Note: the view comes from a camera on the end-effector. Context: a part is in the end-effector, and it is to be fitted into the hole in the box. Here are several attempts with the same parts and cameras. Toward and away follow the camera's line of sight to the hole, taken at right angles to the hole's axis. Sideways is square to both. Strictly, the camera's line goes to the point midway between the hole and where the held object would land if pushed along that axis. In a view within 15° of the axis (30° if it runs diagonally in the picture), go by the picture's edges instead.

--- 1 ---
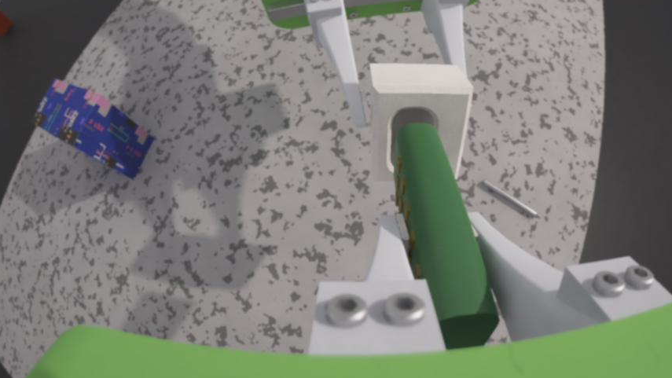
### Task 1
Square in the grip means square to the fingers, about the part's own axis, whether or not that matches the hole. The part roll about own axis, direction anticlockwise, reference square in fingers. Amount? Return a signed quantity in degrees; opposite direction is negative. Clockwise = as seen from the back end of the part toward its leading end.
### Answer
0
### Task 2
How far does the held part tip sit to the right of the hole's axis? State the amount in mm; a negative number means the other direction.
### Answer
0.0
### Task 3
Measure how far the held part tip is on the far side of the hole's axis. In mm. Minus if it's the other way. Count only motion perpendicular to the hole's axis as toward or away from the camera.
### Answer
0.0
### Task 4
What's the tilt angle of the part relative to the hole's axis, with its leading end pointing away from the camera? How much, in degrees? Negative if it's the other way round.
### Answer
0
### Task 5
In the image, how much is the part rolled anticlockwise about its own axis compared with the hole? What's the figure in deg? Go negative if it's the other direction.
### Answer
0
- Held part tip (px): (415, 156)

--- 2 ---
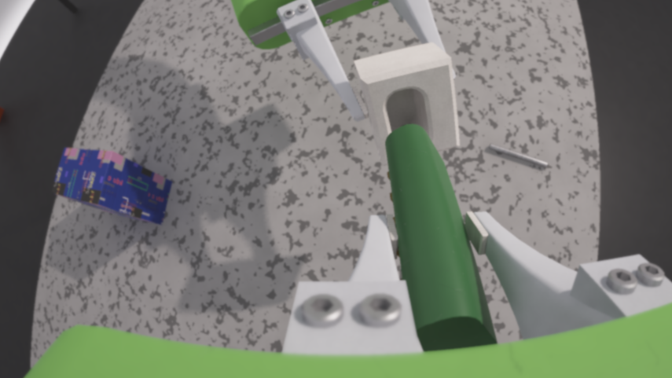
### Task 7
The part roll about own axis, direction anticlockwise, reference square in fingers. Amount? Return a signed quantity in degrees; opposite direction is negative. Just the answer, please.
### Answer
32
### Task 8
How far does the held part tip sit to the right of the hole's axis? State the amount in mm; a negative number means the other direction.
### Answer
-4.0
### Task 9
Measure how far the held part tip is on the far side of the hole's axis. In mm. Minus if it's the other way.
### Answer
1.0
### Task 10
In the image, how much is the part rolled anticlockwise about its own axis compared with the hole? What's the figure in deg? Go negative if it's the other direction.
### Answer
19
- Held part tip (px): (416, 156)

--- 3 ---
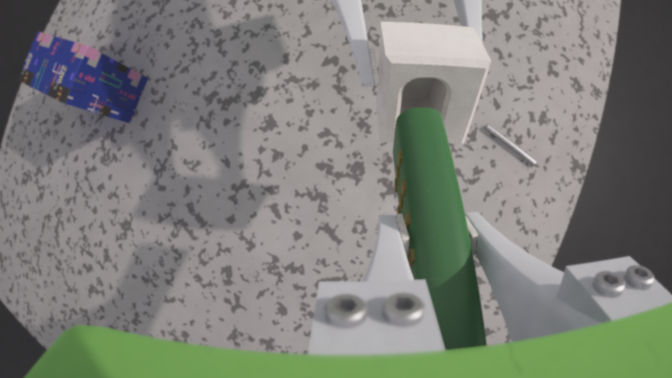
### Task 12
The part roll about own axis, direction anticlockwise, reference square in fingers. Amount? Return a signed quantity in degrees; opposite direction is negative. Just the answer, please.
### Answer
0
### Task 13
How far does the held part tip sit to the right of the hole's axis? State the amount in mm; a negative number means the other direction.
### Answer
-4.3
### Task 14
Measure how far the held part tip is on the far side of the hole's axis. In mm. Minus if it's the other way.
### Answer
-1.6
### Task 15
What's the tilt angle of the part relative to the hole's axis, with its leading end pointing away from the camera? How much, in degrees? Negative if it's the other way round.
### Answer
-2
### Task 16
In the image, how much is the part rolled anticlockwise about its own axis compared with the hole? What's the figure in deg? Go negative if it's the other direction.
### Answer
1
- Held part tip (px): (416, 137)

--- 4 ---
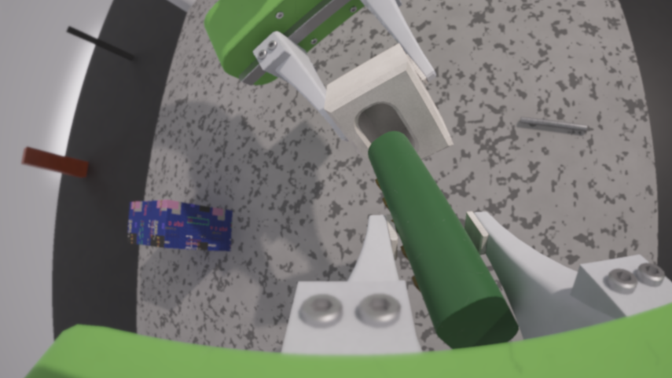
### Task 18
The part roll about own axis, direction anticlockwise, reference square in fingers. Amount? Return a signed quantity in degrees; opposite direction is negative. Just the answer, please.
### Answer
32
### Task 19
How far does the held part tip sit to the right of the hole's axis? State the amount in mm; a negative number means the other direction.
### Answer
2.7
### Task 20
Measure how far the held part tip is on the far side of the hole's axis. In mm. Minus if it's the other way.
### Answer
2.3
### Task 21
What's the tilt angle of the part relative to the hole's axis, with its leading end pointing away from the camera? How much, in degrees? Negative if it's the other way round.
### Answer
4
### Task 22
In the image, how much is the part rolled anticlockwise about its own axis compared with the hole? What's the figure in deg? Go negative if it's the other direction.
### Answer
0
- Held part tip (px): (398, 164)

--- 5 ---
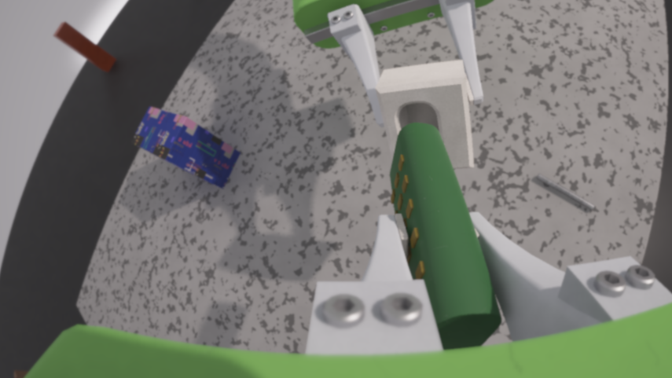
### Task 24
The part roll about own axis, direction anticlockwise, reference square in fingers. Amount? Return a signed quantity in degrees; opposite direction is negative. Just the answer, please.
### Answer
-7
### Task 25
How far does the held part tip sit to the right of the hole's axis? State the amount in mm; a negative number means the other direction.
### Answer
-1.2
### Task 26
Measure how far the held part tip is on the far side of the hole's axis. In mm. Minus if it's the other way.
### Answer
-4.5
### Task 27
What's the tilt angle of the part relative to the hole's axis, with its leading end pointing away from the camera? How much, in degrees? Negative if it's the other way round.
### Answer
-1
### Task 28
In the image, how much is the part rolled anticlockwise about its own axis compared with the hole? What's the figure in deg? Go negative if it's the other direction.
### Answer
-21
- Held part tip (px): (414, 156)

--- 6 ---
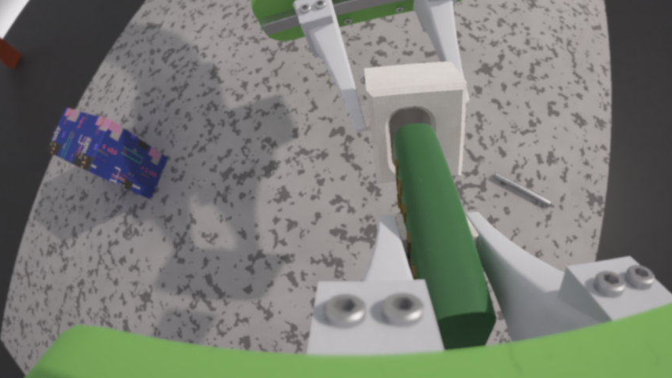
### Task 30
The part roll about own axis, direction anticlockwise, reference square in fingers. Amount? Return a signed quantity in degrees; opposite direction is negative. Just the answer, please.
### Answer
6
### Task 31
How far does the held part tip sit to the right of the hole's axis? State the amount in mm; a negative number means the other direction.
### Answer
0.1
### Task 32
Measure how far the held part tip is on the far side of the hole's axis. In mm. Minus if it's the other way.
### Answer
-0.1
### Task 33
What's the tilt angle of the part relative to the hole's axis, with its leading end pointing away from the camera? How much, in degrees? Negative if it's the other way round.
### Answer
0
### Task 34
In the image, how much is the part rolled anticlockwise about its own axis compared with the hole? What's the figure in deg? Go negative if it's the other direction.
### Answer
0
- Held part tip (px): (415, 157)

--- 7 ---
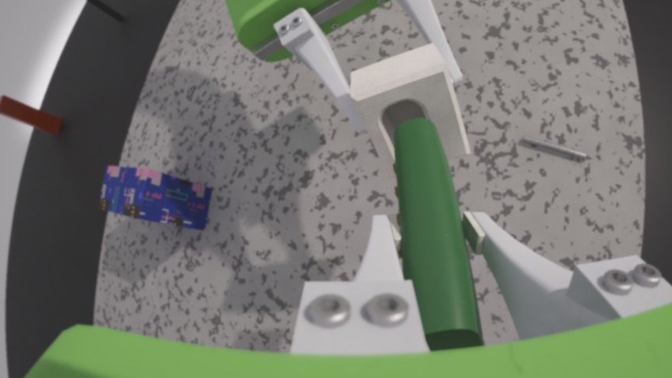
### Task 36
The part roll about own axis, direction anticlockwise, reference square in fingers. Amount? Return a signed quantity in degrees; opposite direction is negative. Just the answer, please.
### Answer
24
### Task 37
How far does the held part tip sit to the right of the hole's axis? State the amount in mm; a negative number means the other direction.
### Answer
3.5
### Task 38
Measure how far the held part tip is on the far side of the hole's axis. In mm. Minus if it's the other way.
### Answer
-0.7
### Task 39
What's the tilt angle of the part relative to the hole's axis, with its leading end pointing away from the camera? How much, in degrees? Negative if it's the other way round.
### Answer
-3
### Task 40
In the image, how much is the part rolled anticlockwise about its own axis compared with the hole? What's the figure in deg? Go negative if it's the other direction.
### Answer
2
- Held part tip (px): (421, 150)
